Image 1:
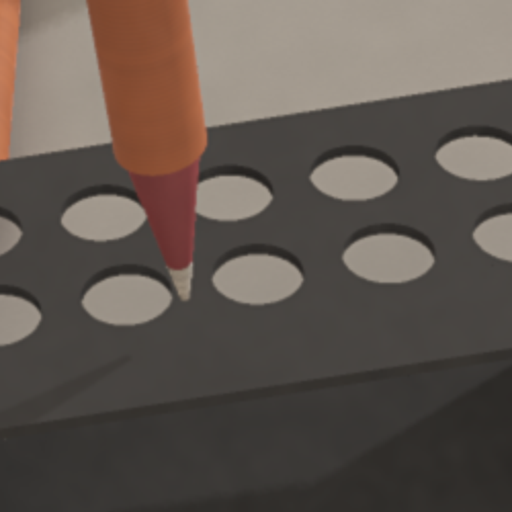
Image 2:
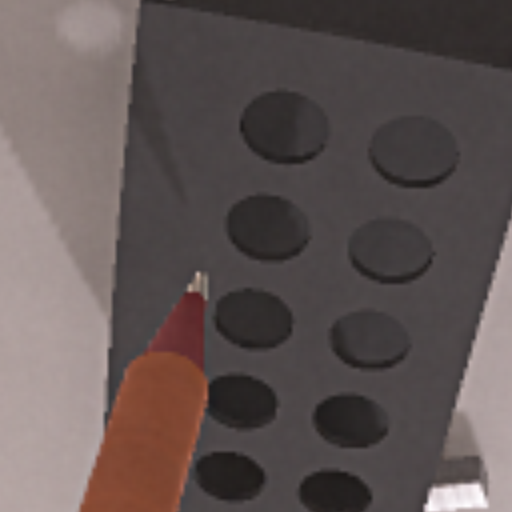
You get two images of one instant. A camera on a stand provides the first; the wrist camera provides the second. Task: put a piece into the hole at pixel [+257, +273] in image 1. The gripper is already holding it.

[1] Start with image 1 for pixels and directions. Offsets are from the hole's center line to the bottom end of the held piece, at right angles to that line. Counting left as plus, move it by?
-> -8.8 mm
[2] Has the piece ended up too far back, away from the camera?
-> No
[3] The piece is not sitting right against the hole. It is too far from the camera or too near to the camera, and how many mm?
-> Too near to the camera, by 9.7 mm.
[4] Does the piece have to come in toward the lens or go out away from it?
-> out
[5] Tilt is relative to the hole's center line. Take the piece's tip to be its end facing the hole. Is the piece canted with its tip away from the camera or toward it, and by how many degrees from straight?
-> Tip away from the camera, 3°
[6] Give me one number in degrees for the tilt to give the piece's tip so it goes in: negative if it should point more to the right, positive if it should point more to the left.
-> +6°
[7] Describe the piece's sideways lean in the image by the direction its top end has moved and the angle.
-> Left, 6°
